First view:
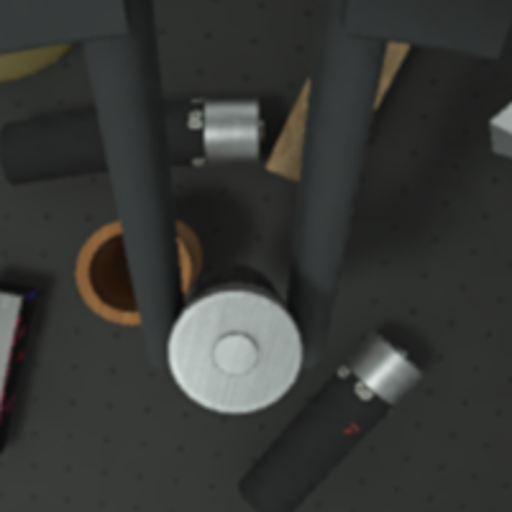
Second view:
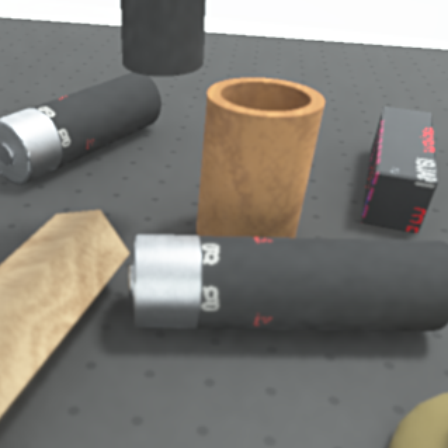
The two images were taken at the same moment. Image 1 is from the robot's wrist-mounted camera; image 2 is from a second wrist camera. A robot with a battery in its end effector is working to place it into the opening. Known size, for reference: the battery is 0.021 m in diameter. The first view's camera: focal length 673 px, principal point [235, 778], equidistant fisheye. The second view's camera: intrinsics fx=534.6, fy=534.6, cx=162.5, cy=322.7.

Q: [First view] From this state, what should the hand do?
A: Move the battery 26.0 mm left and 8.7 mm up in the image. Then push it straight in.
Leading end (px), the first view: [235, 302]
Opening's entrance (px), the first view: [132, 272]
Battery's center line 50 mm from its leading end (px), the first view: [235, 333]
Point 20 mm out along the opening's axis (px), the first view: [118, 281]
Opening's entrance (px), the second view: [265, 95]
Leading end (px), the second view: [163, 64]
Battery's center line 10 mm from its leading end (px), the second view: [163, 20]
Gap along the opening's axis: 4.4 mm
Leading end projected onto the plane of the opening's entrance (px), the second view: [162, 81]
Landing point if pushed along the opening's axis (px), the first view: [235, 300]
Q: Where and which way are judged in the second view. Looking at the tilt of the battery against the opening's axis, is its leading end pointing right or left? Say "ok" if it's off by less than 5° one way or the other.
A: ok
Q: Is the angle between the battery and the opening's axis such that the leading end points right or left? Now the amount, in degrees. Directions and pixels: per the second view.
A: Right, 1°
